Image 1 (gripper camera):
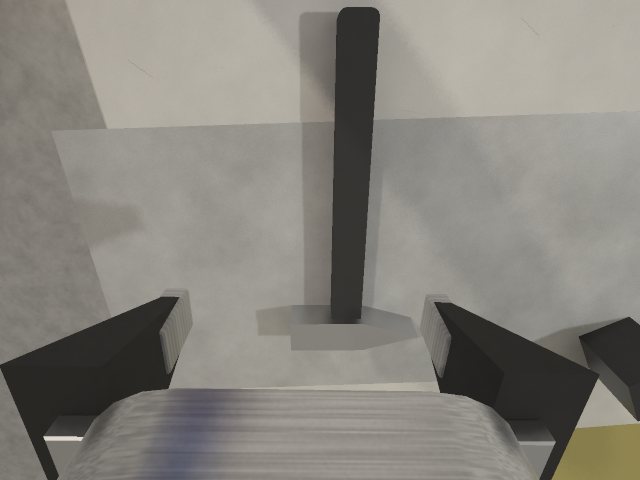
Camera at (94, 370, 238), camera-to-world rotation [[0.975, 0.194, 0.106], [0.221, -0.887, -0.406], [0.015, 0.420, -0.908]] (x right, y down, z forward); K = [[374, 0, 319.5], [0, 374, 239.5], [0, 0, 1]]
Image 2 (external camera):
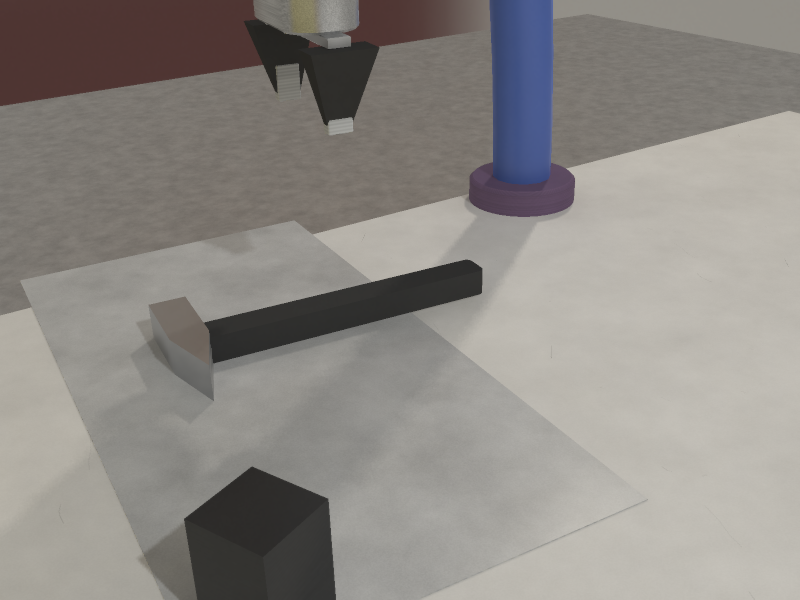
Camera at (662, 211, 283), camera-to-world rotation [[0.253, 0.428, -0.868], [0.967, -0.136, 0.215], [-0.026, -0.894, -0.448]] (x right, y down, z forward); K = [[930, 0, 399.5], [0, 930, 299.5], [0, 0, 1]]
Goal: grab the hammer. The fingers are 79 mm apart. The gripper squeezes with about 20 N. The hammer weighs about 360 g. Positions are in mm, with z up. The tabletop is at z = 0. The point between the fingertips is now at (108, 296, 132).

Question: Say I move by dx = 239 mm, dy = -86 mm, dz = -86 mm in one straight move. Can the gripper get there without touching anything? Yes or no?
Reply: No
